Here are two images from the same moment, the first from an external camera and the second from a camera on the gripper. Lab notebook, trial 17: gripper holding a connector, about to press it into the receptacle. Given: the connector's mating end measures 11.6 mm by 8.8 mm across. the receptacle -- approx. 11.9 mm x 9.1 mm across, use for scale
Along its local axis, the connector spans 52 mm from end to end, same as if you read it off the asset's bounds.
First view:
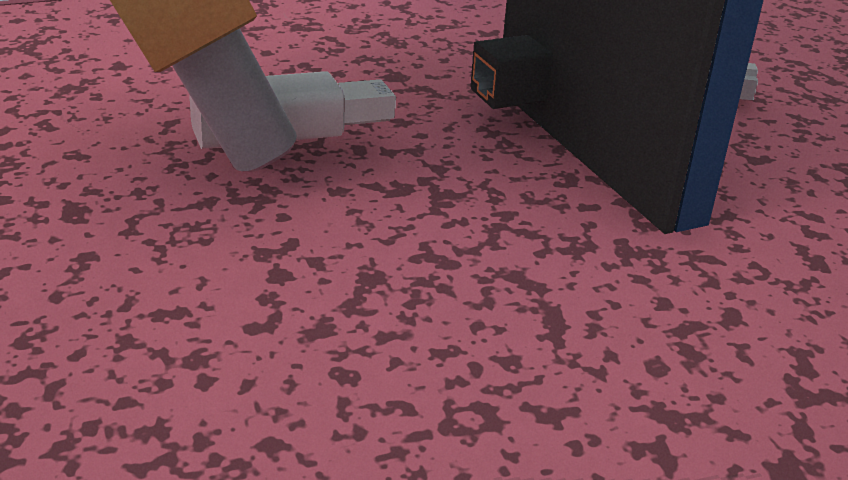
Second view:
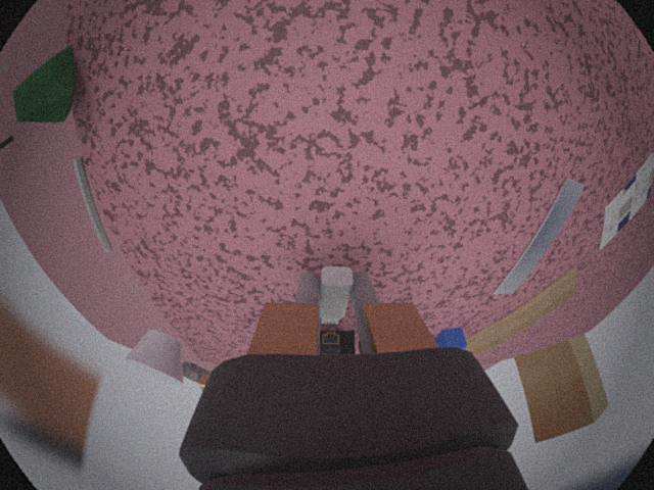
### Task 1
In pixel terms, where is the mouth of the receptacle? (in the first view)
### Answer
x=484, y=75
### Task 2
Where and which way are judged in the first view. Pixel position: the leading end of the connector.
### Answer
x=388, y=98
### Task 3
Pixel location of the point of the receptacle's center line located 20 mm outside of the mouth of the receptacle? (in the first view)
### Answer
x=419, y=83
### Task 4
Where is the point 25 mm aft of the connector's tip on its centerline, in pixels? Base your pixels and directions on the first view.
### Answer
x=299, y=106
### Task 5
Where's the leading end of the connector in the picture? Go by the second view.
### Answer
x=329, y=319
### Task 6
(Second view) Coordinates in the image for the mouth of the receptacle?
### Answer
x=330, y=339
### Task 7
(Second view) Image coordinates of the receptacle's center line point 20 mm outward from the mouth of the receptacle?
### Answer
x=332, y=328
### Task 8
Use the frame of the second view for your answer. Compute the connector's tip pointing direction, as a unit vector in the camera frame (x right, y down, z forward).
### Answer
[-0.07, 0.70, 0.71]
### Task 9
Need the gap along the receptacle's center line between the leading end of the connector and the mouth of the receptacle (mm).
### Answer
30
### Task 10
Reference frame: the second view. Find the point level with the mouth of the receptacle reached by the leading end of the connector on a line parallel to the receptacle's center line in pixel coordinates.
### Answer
x=327, y=337
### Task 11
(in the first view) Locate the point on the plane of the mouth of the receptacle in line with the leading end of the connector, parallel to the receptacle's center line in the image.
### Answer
x=487, y=84
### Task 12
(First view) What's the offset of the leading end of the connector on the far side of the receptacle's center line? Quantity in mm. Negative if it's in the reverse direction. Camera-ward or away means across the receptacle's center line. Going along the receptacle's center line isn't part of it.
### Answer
-1
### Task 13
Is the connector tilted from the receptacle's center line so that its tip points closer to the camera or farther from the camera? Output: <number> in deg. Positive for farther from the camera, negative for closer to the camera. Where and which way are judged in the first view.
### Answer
-1
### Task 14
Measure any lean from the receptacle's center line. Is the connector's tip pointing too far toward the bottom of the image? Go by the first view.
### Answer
Yes
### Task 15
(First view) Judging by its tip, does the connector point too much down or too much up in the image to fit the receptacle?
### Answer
down
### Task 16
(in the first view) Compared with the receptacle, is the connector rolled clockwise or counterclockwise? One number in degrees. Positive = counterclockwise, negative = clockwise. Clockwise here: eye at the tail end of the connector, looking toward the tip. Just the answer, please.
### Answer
1
